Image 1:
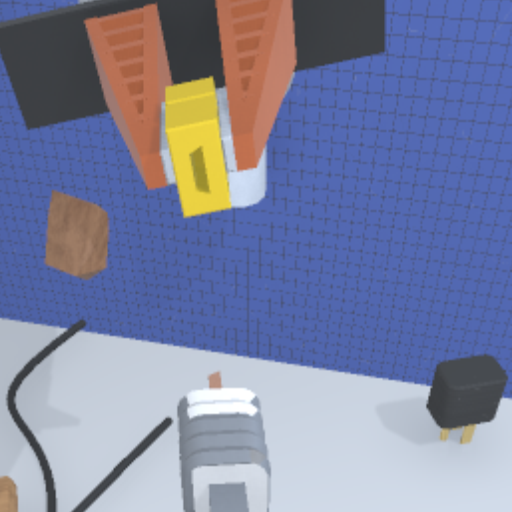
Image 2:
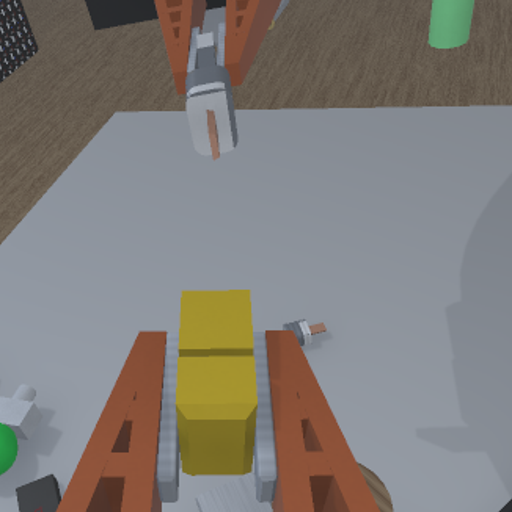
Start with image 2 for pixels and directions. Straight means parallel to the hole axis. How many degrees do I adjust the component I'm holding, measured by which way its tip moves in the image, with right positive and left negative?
-2°

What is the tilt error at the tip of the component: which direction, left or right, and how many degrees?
Right, 2°

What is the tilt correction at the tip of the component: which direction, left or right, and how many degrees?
Left, 2°

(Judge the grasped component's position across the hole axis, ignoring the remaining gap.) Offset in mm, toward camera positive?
-4 mm

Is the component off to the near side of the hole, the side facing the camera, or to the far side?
far
